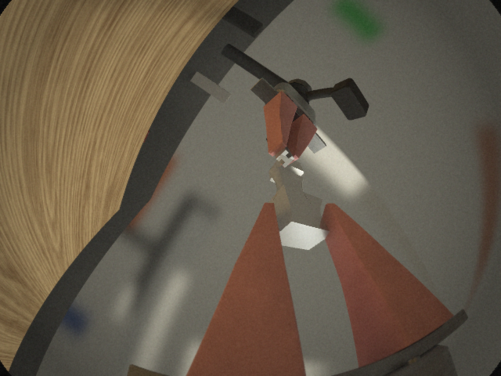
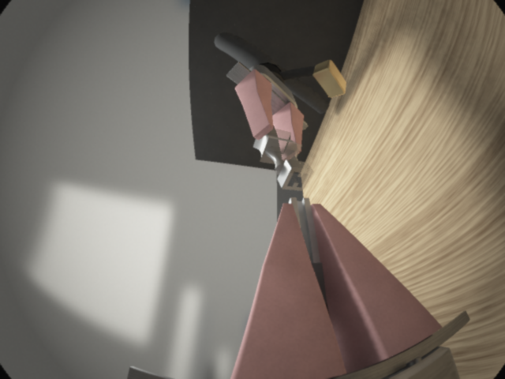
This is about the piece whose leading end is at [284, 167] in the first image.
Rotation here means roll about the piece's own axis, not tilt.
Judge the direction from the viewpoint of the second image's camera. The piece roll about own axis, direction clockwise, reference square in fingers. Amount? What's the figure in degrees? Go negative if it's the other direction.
-25
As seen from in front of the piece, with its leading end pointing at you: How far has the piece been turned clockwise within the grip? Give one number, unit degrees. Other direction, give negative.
-25
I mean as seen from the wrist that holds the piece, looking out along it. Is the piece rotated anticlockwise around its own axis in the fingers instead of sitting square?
no
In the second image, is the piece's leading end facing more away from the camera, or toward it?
toward
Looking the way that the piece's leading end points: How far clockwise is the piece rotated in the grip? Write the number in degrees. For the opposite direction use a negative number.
25
